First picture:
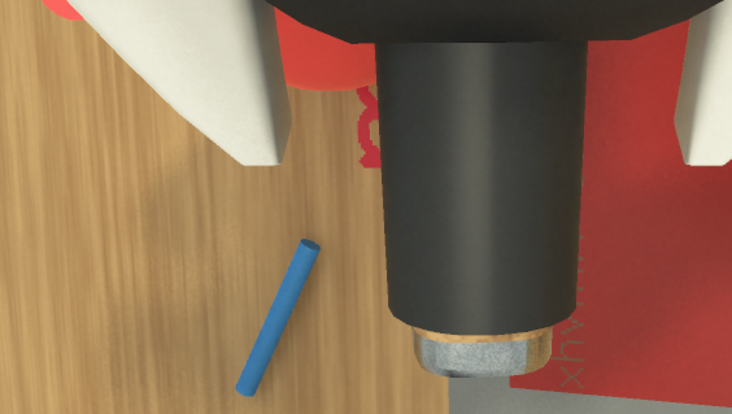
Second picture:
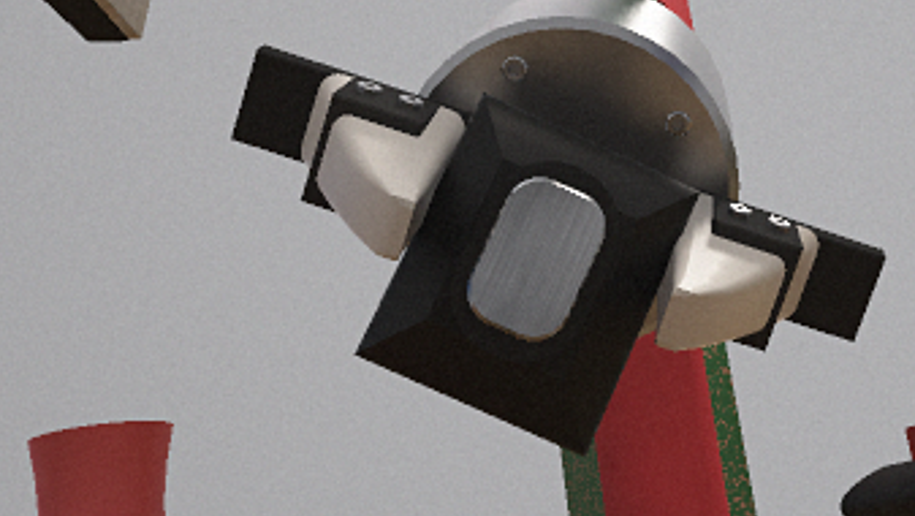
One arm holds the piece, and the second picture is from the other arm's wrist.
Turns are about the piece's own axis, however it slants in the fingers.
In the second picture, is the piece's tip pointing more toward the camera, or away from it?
toward
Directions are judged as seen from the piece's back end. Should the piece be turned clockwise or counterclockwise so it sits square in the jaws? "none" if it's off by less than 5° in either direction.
clockwise
